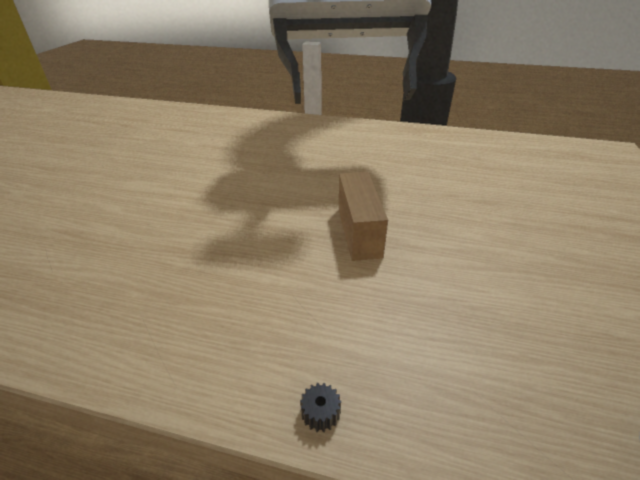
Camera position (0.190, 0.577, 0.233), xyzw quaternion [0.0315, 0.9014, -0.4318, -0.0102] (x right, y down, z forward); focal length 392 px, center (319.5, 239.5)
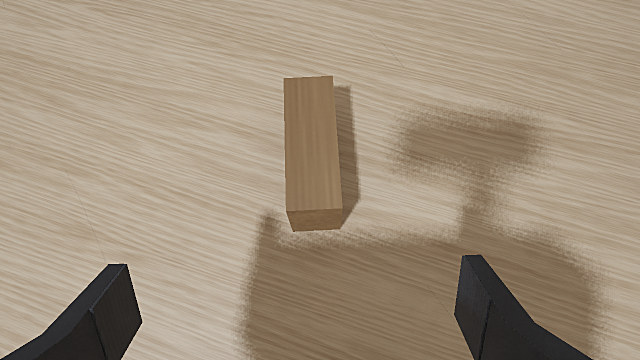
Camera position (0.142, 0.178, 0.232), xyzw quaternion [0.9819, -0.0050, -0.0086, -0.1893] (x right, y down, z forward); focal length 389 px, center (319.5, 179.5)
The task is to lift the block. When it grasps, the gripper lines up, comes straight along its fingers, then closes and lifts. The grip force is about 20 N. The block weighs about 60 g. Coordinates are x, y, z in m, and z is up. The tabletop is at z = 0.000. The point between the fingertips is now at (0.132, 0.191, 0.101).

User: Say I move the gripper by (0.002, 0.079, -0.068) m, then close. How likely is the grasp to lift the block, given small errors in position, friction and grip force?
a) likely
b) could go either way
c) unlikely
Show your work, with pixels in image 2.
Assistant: Open fingertips: (218, 160) and (404, 155)
Their height above the table: 0.033 m
Way in: clear.
The fingers overlap it by 0.025 m from their tips.
Width at the pads: 0.029 m
Once gripped, the pads press on it head-on.
Weight: about 60 g
Center of mass: (312, 155)
The pads can hold that.
Answer: a

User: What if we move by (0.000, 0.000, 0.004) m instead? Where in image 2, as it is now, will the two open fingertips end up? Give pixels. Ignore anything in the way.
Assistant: (129, 292) and (461, 284)

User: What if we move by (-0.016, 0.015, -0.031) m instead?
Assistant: (136, 264) and (390, 258)

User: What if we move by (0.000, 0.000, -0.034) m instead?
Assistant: (173, 302) and (431, 295)

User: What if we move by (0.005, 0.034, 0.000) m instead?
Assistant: (165, 195) and (459, 187)

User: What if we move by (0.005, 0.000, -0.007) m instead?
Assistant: (158, 295) and (465, 288)
